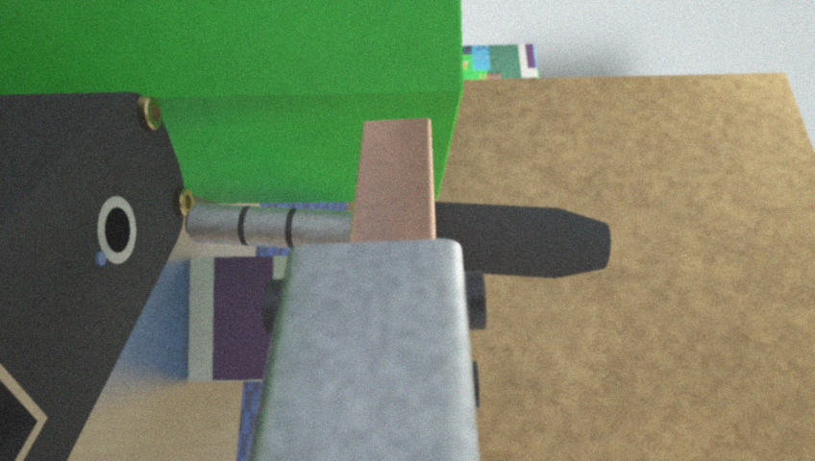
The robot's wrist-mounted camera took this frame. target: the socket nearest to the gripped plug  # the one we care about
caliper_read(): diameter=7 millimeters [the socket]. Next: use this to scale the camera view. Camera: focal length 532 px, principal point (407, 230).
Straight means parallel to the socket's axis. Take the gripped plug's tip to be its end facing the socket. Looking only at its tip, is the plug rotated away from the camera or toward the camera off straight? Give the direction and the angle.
Away from the camera, 4°
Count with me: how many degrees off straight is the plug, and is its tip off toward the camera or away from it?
4 degrees, away from the camera.
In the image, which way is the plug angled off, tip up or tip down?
Tip up
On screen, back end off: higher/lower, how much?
Lower, 4°
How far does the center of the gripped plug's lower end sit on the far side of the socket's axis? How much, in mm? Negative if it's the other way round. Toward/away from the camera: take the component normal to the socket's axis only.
5
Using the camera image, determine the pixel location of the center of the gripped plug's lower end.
(191, 222)
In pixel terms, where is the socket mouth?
(117, 229)
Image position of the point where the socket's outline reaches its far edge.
(130, 229)
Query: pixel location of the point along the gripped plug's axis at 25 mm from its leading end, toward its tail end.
(344, 231)
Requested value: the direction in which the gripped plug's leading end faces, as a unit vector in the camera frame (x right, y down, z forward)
[-0.99, -0.06, 0.10]
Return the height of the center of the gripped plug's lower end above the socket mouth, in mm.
9 mm
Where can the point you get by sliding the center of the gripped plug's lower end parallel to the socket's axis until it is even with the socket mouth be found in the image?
(133, 223)
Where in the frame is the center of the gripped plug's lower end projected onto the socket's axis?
(179, 228)
